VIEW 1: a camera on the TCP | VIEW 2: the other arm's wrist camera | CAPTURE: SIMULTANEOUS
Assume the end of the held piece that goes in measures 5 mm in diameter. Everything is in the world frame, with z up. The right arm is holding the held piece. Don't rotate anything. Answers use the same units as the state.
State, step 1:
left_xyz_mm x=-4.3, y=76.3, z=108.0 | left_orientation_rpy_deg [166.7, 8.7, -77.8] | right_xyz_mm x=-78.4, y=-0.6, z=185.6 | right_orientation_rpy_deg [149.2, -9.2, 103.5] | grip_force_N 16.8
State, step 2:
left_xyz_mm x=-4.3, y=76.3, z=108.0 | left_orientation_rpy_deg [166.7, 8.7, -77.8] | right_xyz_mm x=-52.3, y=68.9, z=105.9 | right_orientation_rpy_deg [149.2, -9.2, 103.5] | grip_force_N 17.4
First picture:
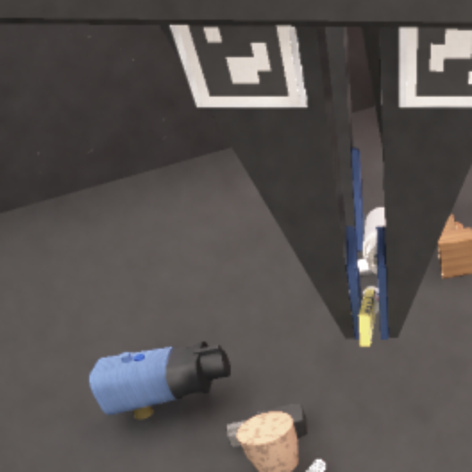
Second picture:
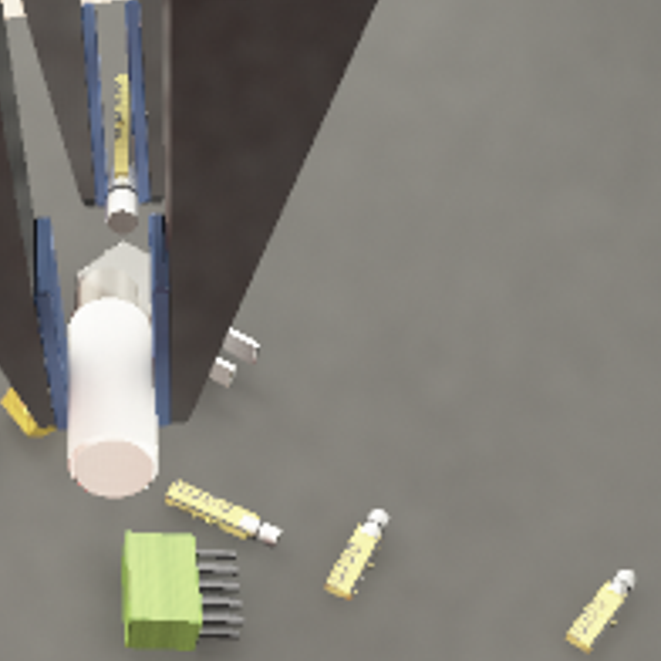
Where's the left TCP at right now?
x=-4.3, y=76.3, z=108.0
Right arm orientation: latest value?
[149.2, -9.2, 103.5]
